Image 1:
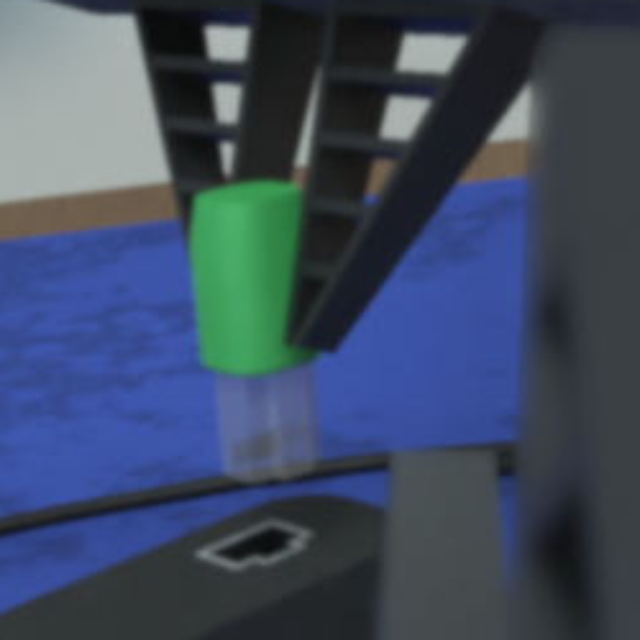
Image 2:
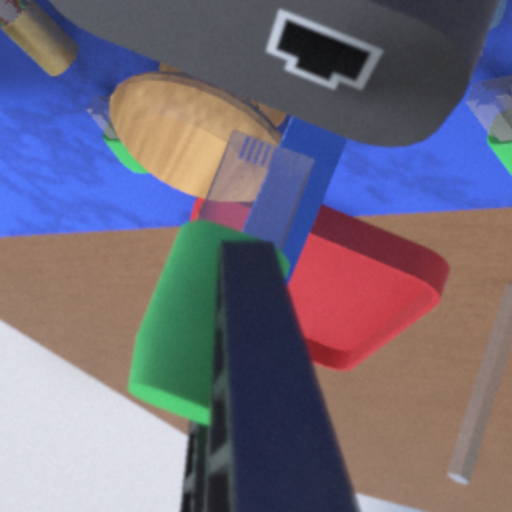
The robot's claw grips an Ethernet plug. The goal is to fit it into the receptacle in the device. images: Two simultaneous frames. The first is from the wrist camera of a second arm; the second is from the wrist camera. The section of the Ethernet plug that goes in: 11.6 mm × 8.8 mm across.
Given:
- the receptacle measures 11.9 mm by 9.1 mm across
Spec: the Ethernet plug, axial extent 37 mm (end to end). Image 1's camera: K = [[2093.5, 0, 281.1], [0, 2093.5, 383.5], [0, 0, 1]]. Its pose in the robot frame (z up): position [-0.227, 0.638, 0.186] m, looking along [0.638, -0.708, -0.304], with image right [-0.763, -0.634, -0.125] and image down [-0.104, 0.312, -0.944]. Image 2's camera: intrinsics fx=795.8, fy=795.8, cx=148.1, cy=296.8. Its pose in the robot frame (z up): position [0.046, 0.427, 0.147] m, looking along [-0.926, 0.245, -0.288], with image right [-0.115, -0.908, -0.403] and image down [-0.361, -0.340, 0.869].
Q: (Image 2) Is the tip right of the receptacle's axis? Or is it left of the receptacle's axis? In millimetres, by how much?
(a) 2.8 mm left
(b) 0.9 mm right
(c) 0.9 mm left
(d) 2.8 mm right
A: c
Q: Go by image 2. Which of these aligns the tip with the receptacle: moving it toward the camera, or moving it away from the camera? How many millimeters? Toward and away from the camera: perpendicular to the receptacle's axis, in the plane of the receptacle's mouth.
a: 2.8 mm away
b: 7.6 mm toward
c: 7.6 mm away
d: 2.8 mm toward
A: b
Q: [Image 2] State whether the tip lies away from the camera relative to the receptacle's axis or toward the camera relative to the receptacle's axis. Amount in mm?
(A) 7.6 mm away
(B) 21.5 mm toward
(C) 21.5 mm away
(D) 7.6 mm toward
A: A
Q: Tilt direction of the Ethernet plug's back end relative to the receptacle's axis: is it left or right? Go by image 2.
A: Right
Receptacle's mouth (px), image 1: [255, 544]
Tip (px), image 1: [273, 468]
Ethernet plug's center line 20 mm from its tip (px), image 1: [259, 323]
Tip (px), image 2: [269, 154]
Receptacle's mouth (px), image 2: [322, 50]
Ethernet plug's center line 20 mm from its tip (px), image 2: [221, 282]
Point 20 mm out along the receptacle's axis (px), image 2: [268, 174]
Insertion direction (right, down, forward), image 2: [0.40, -0.87, 0.29]
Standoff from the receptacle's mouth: 13.0 mm
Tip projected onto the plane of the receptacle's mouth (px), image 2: [302, 79]
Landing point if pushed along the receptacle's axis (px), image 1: [285, 558]
